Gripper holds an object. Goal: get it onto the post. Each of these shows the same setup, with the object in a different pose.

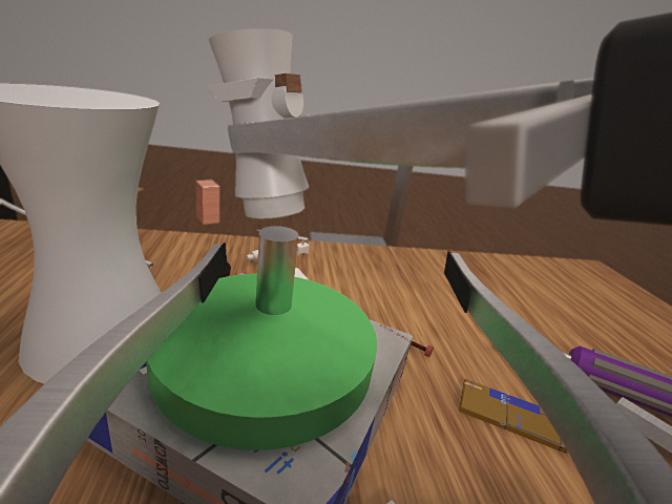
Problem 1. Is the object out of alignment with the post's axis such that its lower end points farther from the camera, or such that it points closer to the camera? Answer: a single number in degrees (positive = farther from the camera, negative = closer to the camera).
-7
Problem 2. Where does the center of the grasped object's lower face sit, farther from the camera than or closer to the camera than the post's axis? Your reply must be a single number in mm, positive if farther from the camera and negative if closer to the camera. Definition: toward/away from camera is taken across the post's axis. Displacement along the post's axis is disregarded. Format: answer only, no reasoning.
-4
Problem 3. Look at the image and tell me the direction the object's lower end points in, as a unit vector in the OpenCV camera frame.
[0.08, 0.94, 0.32]

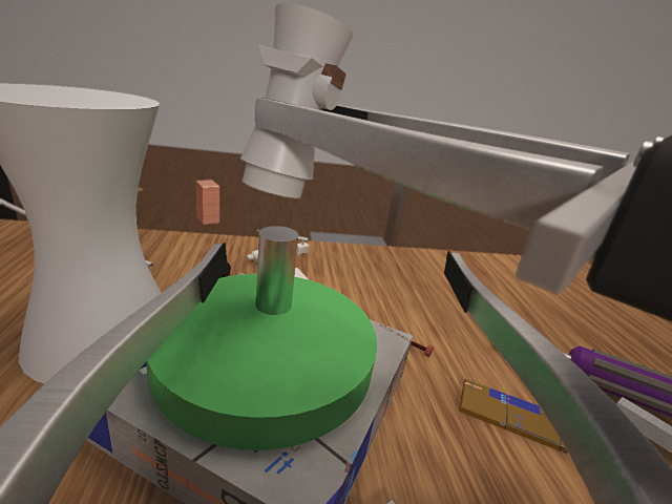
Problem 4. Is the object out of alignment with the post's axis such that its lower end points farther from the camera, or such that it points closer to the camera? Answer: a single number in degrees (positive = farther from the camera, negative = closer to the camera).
-9
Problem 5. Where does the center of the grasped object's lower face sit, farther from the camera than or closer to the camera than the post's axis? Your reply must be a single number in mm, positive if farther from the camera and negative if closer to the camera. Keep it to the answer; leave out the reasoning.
-2
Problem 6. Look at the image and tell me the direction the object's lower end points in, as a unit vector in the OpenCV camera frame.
[-0.29, 0.93, 0.25]

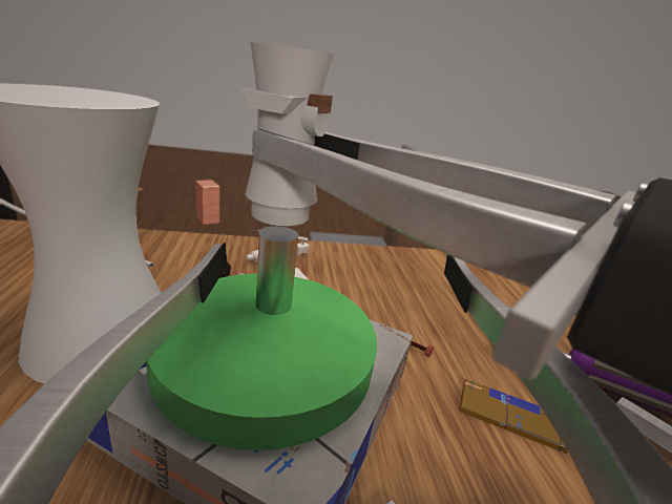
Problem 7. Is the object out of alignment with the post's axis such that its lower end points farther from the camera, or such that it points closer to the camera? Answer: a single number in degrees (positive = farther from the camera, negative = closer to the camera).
0
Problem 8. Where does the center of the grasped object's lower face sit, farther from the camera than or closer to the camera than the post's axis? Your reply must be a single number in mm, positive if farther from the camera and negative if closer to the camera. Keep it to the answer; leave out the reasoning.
0
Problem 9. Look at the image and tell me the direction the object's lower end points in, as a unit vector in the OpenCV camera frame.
[-0.13, 0.90, 0.42]

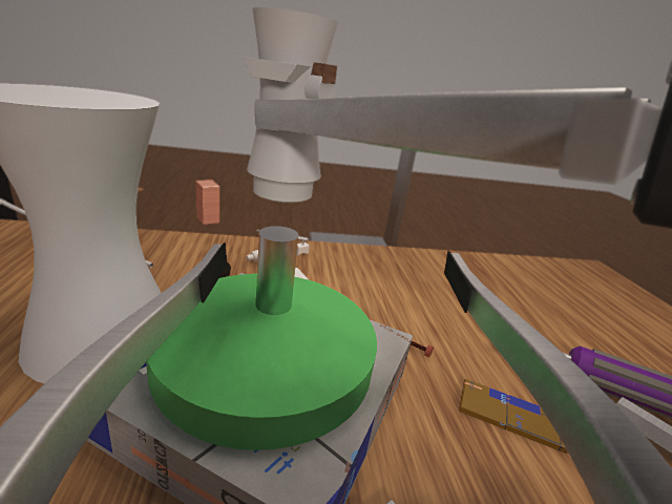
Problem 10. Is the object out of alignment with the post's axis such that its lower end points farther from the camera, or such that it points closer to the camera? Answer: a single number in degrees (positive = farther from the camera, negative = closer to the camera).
0
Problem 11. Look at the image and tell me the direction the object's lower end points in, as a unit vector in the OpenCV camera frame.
[-0.13, 0.90, 0.42]
